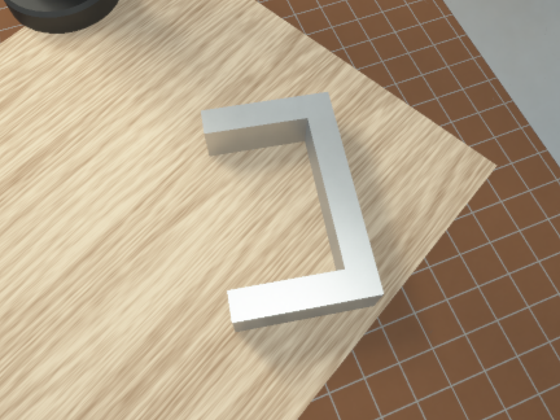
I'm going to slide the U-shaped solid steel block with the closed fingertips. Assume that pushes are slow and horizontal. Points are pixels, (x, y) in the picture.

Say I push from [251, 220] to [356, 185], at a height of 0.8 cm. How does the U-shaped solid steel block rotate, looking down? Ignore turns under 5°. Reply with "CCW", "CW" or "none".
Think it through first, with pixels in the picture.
In the picture, it goes mostly right.
The center of mass is at [304, 201]. Projected to the push's height, it's at [303, 205].
The push's line passes through the center of mass.
Pushing right, through the center of mass, slides it with almost no turn.
Answer: none
